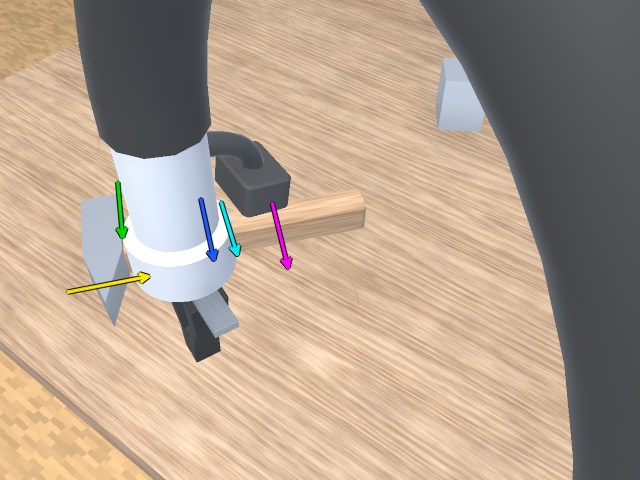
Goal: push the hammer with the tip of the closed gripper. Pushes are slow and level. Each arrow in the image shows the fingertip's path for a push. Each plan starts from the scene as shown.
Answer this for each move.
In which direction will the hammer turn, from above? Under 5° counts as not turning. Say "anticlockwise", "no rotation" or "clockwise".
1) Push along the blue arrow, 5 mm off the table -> clockwise
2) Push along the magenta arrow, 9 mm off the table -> clockwise
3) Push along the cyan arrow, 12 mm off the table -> clockwise
